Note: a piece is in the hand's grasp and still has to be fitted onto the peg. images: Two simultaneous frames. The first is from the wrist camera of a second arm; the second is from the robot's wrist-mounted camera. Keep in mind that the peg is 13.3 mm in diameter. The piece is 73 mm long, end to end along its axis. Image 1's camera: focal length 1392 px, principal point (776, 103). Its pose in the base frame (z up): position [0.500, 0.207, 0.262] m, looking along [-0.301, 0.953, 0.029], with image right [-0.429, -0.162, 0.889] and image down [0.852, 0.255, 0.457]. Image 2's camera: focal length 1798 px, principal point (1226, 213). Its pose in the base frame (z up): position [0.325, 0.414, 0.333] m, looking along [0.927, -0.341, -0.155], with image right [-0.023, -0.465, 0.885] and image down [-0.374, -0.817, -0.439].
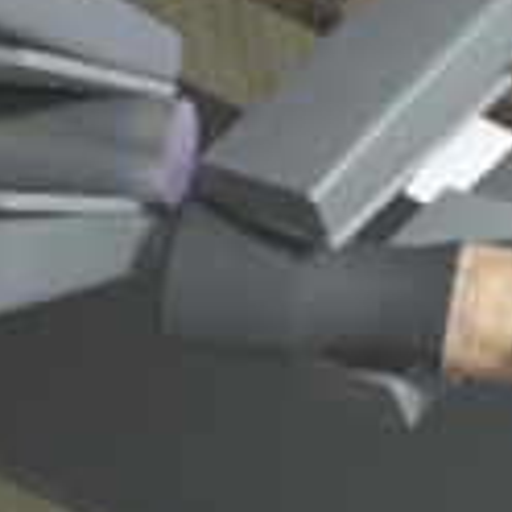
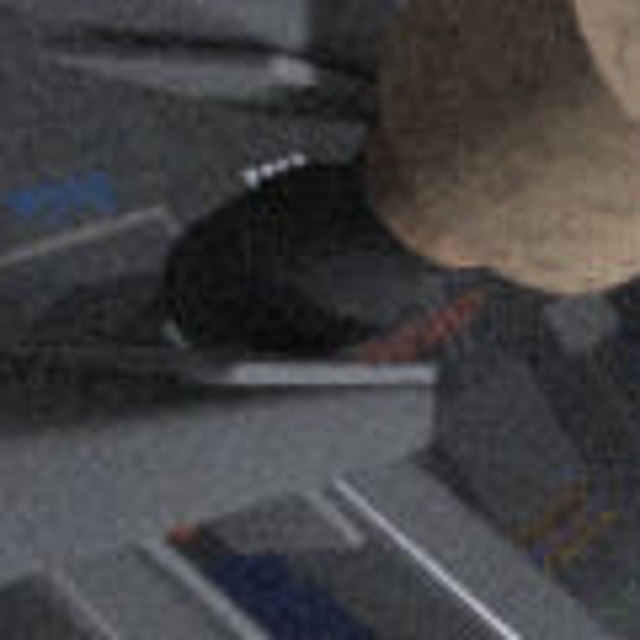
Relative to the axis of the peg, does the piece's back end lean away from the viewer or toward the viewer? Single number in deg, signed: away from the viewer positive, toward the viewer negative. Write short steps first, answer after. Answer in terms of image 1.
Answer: If it were straight, the piece would be seen about 76° from end-on
It's seen about 79° from end-on
Its back end leans 79 - 76 = 3° away from the viewer, so its leading end points toward the viewer
=> 3

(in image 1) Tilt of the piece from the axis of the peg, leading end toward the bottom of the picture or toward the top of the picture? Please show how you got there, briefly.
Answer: Leading end at (180, 270)
30 mm back along its center line: (424, 302)
If it were straight, that would be at (424, 291)
The difference has a component of 11.6 px toward the bottom of the picture
At about 7.86 px/mm, that's 11.6 / 7.86 = 1.5 mm
Its back end leans asin(1.5 / 30) = 3° that way, so its leading end points toward the top of the picture
=> up
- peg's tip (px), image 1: (180, 152)
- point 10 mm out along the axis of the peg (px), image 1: (263, 160)
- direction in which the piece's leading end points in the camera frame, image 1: [-0.97, -0.16, -0.19]
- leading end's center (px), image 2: (253, 296)
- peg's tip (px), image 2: (160, 406)
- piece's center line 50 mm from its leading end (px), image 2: (557, 120)
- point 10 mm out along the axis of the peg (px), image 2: (216, 384)
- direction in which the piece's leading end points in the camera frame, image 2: [-0.81, 0.34, 0.48]
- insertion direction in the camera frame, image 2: [-0.83, 0.27, 0.49]
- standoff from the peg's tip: 1.7 mm
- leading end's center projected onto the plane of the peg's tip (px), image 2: (244, 300)
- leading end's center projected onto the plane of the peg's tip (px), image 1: (166, 268)

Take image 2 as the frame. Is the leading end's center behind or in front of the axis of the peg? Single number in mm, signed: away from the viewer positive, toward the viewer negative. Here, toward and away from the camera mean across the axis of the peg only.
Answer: 13.0
